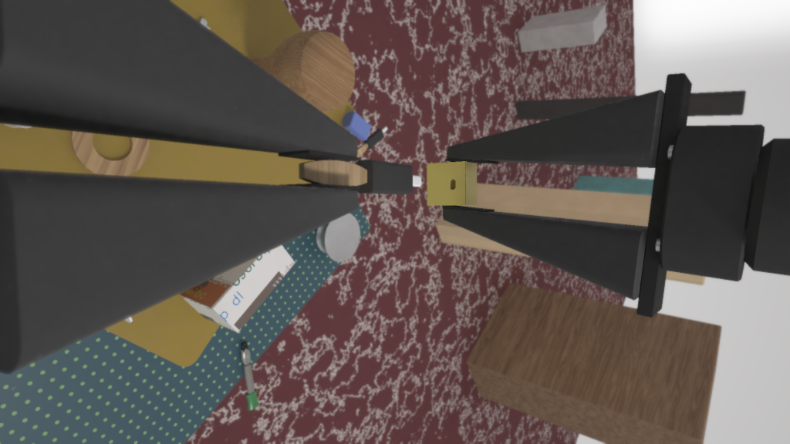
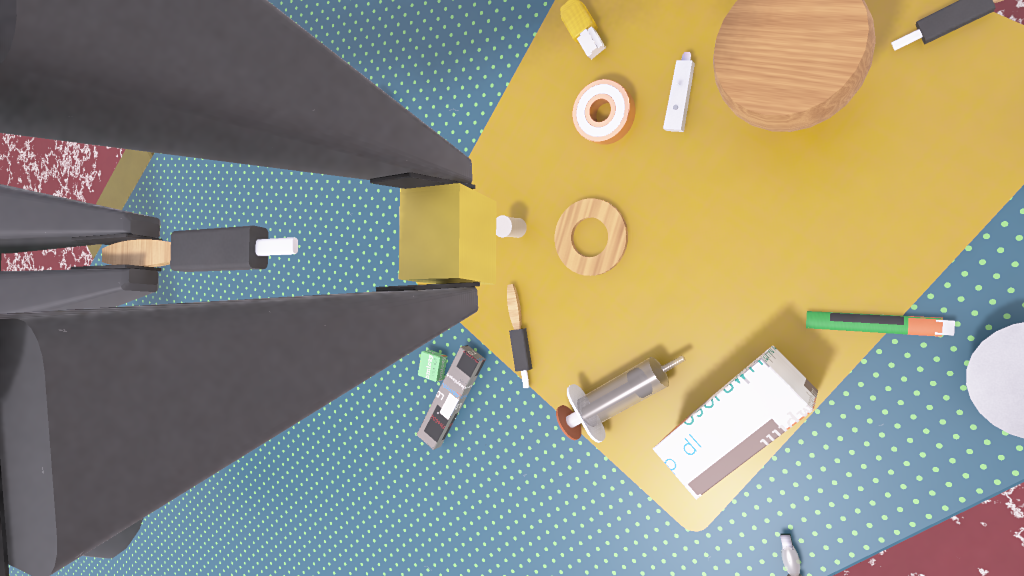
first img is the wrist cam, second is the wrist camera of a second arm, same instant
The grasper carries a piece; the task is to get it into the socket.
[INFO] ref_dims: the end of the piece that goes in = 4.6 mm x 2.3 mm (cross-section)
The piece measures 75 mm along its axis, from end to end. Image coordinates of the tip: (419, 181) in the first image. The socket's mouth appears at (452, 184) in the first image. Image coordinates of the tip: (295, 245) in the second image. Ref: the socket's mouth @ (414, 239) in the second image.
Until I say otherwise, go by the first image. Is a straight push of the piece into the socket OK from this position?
Yes. It's lined up and straight, so push it straight in.
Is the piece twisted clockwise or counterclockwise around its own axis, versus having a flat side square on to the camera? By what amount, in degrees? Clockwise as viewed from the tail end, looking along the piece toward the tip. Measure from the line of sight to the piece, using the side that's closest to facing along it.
Can't tell exactly from this view: somewhere between 0.0 deg and 28.0 deg counterclockwise. I'd look again from closer, or from another side.
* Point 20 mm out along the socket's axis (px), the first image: (435, 182)
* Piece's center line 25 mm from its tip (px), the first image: (389, 178)
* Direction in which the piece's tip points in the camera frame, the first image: [0.49, -0.05, 0.87]
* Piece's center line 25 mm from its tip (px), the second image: (225, 249)
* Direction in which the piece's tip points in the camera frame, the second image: [0.93, -0.01, -0.36]
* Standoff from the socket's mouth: 0.0369 m
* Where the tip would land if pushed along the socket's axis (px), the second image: (414, 239)
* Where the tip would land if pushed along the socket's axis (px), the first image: (452, 184)
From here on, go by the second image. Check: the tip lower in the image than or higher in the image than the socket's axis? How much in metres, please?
0.0000 m
